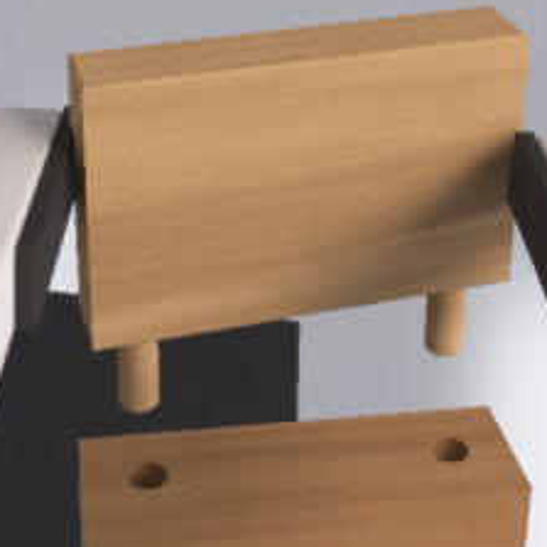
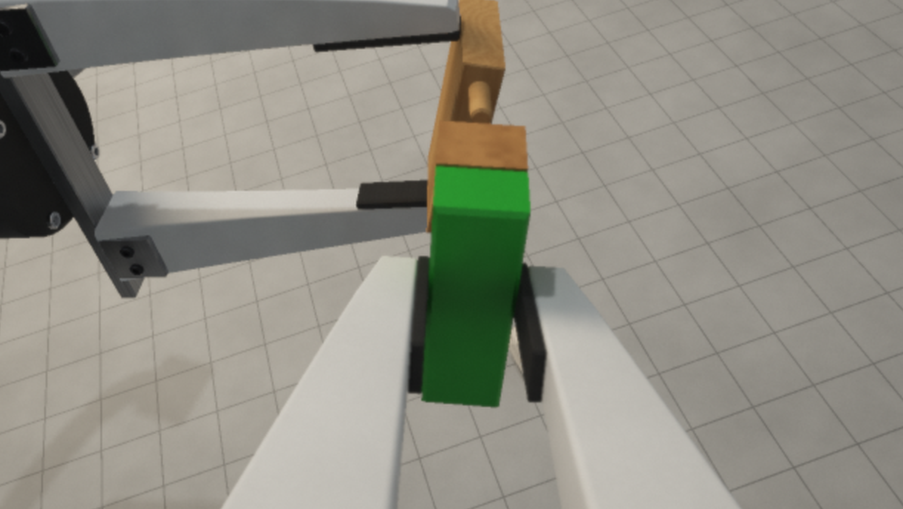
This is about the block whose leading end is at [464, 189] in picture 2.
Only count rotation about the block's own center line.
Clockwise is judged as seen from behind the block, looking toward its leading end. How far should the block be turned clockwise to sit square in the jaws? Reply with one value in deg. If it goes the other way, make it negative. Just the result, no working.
+16.8
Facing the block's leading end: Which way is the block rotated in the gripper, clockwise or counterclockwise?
clockwise
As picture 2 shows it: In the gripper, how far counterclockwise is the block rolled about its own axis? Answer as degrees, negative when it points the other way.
-16.8
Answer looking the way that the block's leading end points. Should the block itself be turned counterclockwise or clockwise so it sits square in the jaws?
clockwise
